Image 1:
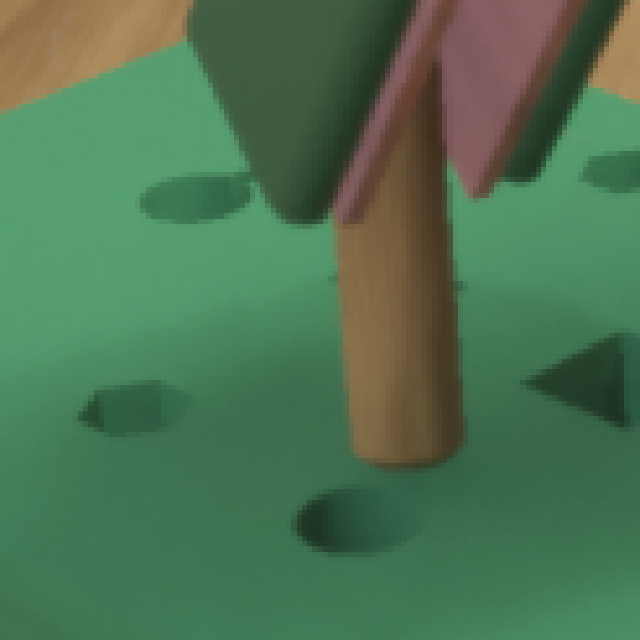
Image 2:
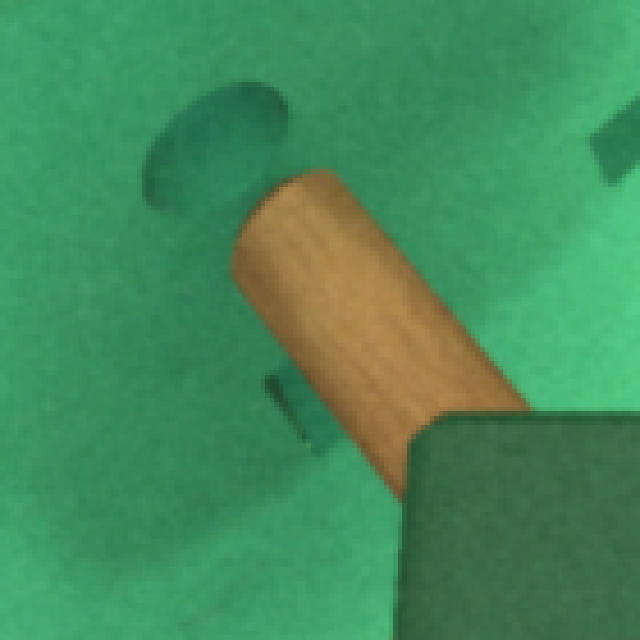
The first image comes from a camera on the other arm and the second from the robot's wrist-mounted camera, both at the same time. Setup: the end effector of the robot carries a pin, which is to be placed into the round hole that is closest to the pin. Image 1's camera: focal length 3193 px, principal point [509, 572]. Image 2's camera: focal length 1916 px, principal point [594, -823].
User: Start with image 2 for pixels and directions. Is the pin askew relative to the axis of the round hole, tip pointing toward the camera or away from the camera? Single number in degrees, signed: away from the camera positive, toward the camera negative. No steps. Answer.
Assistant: -7

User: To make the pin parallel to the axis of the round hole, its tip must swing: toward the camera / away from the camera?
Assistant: away

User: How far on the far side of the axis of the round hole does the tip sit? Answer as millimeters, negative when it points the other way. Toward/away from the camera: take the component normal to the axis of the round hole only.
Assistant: +5.7

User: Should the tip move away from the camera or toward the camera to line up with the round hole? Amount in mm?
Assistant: toward, 5.7 mm

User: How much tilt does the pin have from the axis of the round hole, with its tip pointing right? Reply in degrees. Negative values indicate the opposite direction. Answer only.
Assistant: -8

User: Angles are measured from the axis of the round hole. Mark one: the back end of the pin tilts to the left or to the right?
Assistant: right

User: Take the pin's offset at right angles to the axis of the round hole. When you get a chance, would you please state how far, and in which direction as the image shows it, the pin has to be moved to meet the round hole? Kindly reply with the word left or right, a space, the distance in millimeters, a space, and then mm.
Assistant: left 1.2 mm

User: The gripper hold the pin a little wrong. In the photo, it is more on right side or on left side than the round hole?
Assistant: Right side
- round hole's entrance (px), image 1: [360, 519]
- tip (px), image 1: [410, 457]
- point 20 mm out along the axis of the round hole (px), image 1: [336, 259]
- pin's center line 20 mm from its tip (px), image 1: [389, 178]
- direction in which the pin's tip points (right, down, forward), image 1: [0.06, 0.93, 0.36]
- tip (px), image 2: [277, 217]
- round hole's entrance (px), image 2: [216, 149]
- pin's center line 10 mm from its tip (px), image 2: [377, 343]
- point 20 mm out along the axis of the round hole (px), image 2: [369, 434]
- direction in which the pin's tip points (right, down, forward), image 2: [-0.67, -0.37, 0.64]
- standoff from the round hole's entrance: 2.1 mm
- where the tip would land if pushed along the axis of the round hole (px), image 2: [262, 190]
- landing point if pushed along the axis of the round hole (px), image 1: [412, 483]

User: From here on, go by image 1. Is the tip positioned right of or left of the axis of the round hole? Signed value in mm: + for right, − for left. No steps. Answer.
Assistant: +3.8

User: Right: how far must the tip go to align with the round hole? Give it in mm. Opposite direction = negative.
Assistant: -3.8
